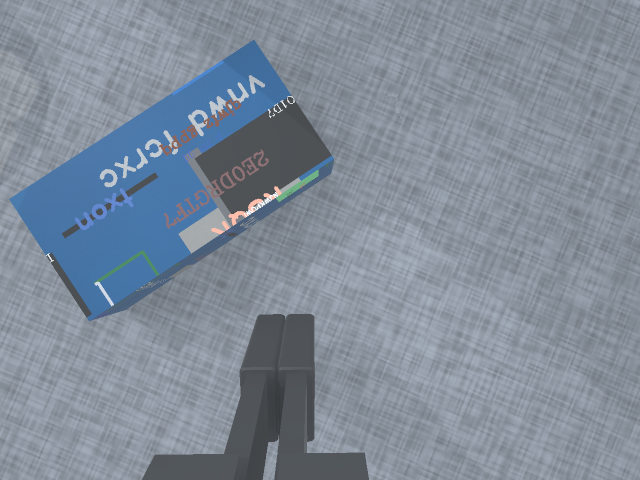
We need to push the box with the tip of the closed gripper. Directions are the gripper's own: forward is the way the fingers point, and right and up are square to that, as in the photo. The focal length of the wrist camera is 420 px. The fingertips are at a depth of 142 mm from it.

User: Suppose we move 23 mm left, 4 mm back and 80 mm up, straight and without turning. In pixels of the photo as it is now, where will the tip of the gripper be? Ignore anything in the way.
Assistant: (198, 91)

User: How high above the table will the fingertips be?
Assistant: 44 mm

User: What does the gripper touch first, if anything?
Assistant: Nothing
